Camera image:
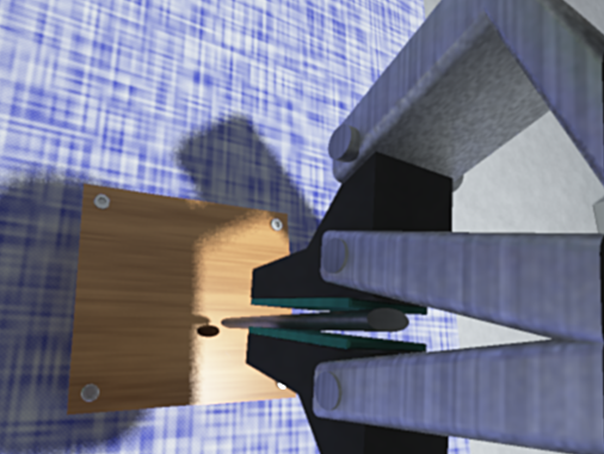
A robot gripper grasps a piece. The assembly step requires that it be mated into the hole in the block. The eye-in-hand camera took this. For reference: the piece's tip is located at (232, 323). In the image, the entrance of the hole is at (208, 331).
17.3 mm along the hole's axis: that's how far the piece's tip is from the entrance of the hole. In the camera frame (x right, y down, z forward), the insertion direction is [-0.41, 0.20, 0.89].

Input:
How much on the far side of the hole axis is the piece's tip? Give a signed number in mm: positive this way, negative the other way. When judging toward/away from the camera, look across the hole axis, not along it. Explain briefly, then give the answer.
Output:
Tip at (232, 323), hole at (208, 331)
Gap along the axis ≈ 17.3 mm
Pushed straight in, it lands at (212, 327)
Its miss has a component of 4.7 px away from the camera
Scale that way ≈ 2.91 px/mm
Offset = 4.7 / 2.91 = 1.6 mm
Final answer: 1.6
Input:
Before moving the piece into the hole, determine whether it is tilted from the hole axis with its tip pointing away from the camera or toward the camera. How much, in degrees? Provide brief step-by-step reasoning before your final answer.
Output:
If it were straight, the piece would be seen about 23° from end-on
It's seen about 19° from end-on
Its rear end leans 23 - 19 = 4° toward the camera, so its tip points away from the camera
Final answer: Away, 4 degrees
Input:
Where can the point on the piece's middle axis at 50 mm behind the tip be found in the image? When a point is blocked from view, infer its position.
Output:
(330, 321)
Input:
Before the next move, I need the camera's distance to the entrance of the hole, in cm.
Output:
12.5 cm
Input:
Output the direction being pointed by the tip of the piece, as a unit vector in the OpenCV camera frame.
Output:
[-0.36, 0.13, 0.93]
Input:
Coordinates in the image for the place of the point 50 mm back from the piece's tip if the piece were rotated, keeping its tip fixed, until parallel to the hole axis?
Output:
(343, 298)
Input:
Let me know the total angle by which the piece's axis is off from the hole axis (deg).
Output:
5 degrees
